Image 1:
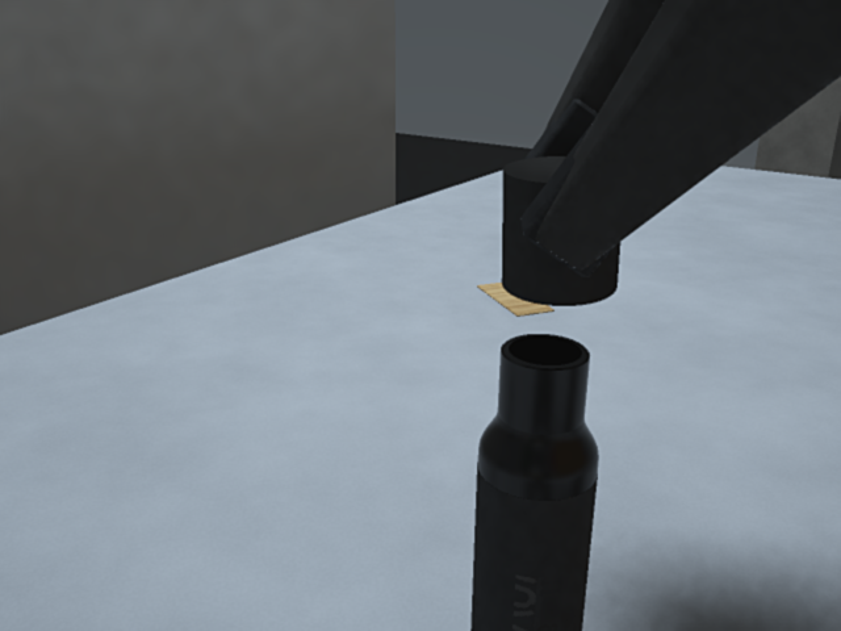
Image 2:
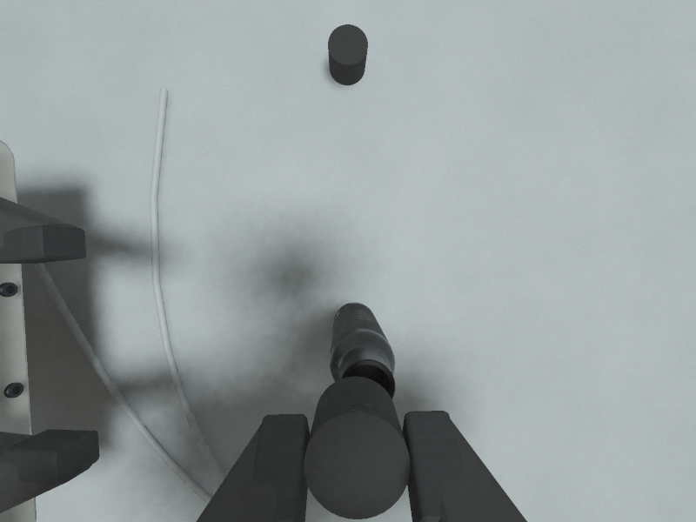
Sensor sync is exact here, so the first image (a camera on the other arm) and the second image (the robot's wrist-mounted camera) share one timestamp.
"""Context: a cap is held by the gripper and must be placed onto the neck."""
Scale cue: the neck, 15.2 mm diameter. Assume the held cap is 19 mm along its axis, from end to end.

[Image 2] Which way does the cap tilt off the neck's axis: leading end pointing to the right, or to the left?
right

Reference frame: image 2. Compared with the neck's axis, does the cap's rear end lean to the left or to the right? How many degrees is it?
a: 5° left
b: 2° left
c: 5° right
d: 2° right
b

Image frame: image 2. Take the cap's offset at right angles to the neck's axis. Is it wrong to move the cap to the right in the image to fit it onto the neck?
No

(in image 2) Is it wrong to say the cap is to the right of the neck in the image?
Yes

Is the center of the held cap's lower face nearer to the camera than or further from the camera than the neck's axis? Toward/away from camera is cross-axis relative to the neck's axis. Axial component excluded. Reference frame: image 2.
further
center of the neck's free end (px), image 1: (545, 350)
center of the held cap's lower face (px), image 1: (558, 285)
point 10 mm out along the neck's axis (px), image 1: (549, 294)
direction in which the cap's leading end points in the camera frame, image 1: [0.02, 0.92, 0.38]
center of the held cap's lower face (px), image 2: (355, 416)
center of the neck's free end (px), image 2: (367, 387)
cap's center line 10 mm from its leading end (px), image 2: (356, 439)
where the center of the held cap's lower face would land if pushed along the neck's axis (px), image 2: (353, 392)
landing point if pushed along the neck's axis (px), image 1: (553, 359)

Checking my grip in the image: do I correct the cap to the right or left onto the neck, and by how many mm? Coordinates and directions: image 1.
Left, 1.5 mm
